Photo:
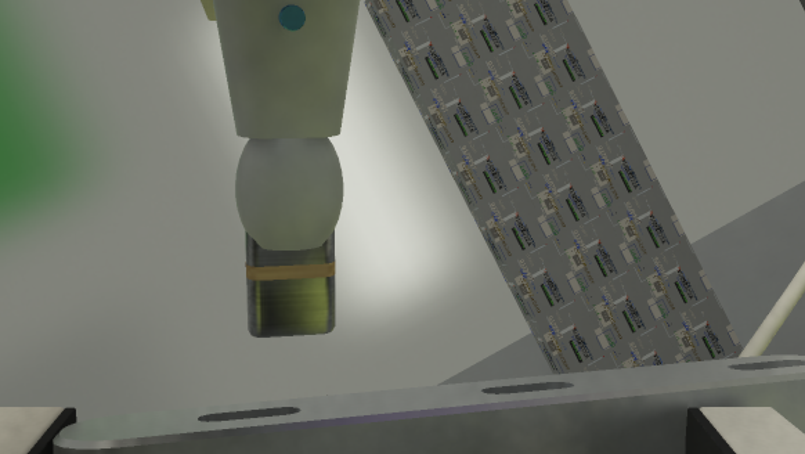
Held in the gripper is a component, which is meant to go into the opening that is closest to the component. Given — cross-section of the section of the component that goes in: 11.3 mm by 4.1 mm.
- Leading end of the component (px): (291, 330)
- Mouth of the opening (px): (249, 414)
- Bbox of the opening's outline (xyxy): [197, 407, 300, 421]
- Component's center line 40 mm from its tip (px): (287, 16)
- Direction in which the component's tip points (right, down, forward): [-0.01, 0.97, 0.24]
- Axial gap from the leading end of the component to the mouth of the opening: 10.0 mm
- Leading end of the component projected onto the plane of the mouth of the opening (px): (295, 407)
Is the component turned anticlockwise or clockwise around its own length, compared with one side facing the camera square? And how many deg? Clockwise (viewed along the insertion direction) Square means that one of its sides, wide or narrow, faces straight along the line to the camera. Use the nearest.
Anticlockwise, 5 deg
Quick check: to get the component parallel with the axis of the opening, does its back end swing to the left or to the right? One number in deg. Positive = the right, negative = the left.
-2
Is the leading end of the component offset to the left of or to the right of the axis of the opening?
Right
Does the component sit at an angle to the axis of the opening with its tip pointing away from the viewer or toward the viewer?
Away
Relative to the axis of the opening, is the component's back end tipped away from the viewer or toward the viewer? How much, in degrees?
Toward, 16 deg
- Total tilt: 16 deg
